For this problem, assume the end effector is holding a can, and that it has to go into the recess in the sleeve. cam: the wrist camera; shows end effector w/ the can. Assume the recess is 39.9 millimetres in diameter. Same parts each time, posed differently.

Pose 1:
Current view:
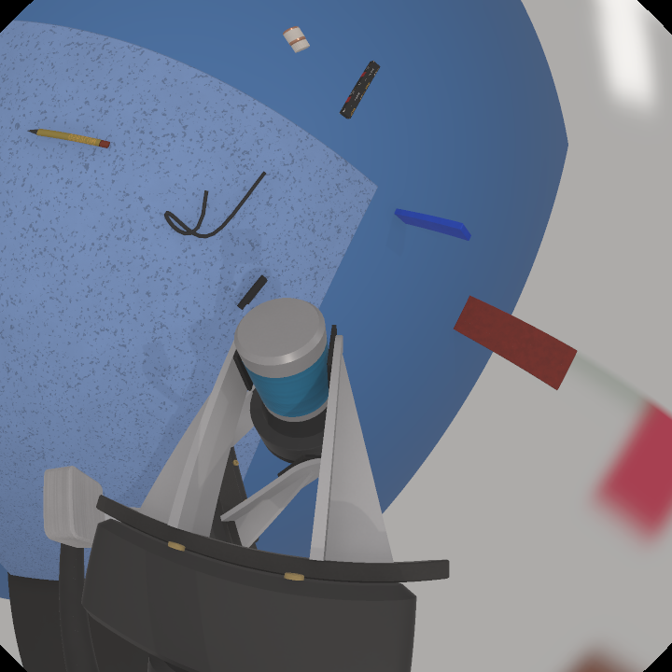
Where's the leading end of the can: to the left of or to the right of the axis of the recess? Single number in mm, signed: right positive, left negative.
-0.1
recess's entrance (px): x=300, y=401
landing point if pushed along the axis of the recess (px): x=298, y=395

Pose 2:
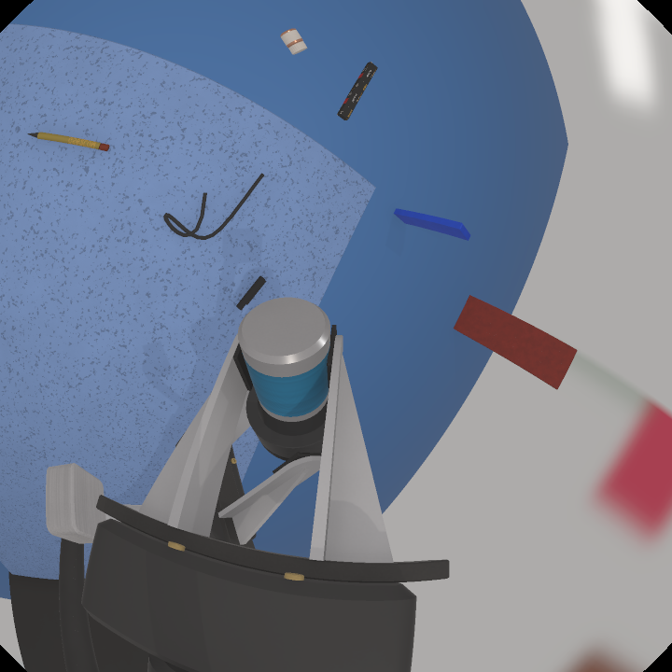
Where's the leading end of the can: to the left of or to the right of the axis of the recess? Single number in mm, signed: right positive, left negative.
0.4
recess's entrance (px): x=294, y=400
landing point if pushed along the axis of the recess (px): x=295, y=399

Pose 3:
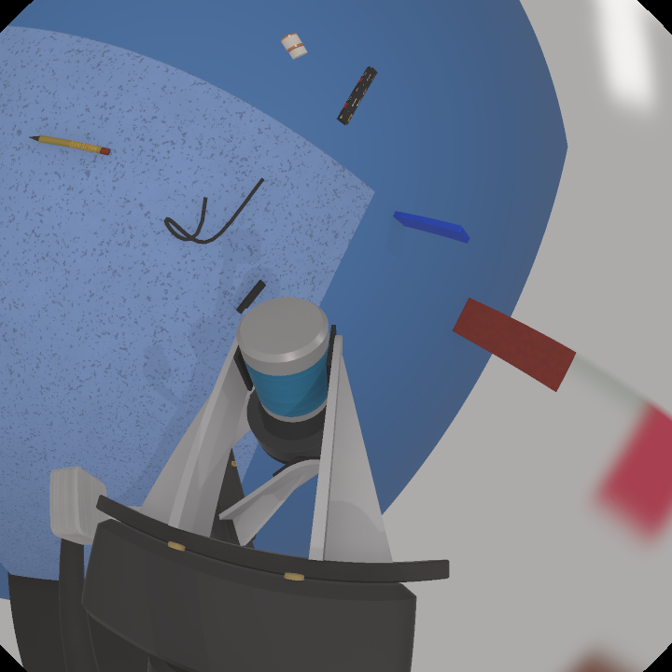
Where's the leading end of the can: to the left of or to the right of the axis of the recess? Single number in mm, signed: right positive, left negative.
2.0
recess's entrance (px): x=294, y=406
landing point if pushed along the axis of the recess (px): x=297, y=404

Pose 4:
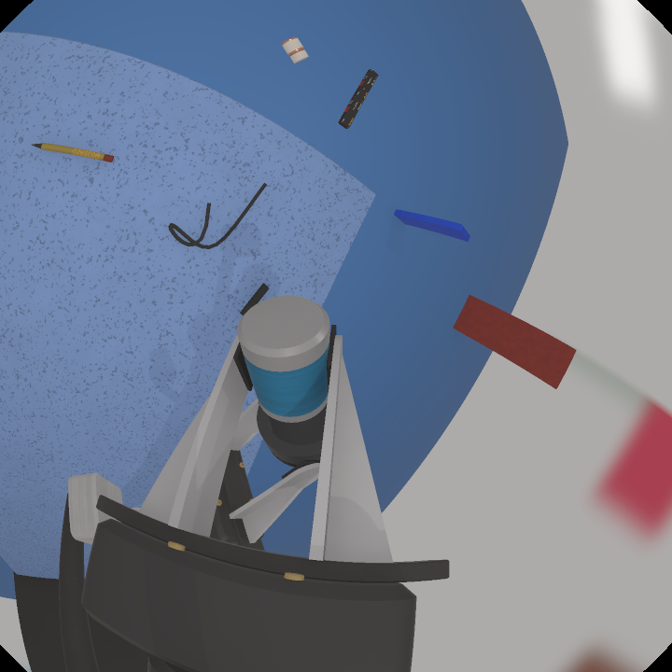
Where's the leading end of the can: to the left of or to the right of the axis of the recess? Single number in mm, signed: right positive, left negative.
-1.5
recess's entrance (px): x=301, y=412
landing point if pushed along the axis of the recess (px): x=299, y=416

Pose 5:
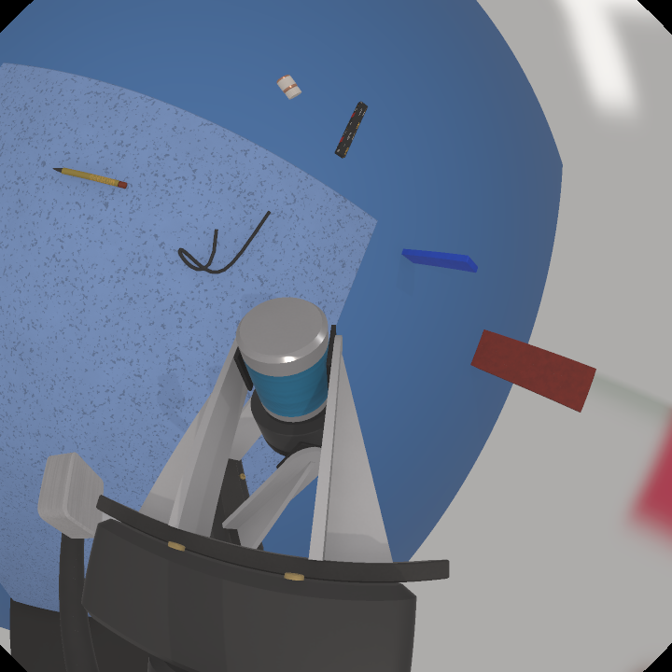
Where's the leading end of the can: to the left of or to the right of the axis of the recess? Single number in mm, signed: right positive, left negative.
-1.4
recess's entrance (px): x=298, y=393
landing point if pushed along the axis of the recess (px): x=297, y=398

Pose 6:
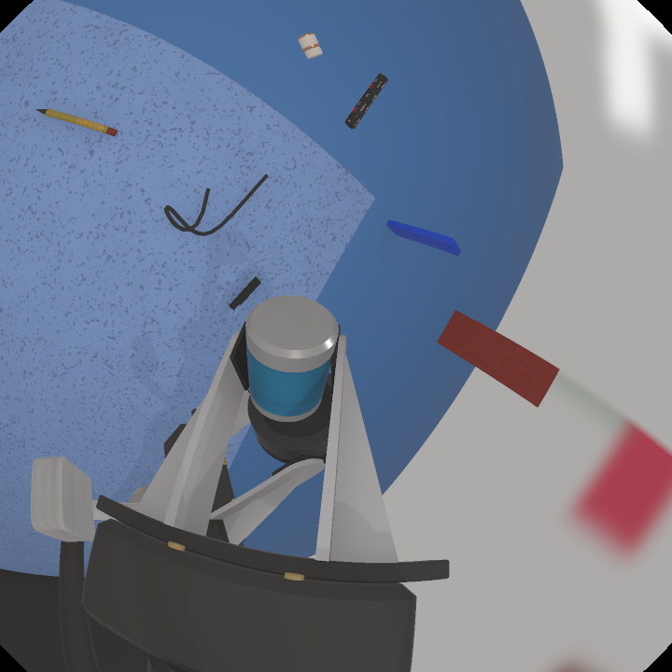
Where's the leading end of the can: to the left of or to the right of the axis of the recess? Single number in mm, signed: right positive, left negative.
-5.5
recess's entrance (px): x=297, y=402
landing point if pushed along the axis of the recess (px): x=287, y=401

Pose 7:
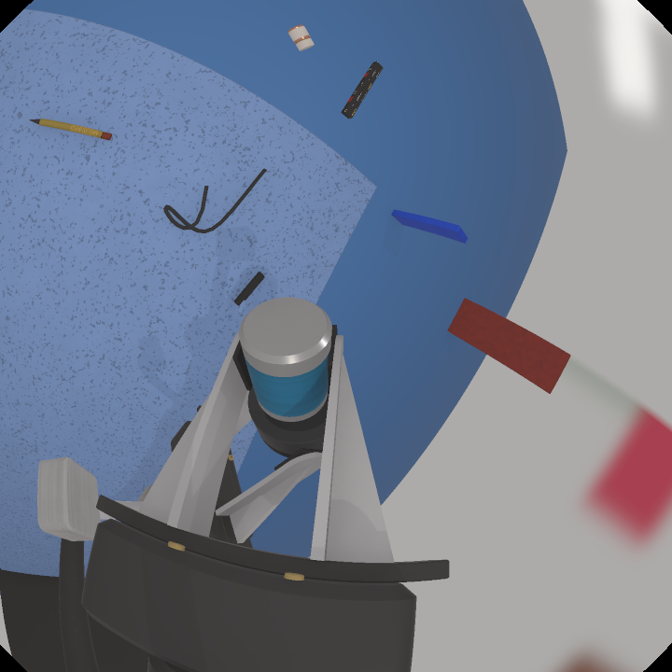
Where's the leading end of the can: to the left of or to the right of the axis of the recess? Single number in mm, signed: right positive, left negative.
-2.8
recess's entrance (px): x=298, y=395
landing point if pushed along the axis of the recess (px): x=292, y=394

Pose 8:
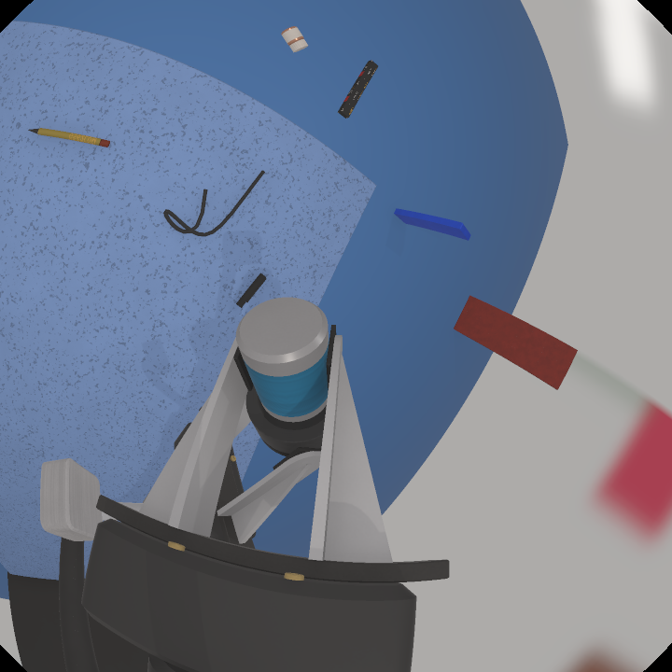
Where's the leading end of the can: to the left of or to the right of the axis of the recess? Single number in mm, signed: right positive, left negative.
0.0
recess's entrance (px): x=296, y=394
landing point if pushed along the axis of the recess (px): x=296, y=394
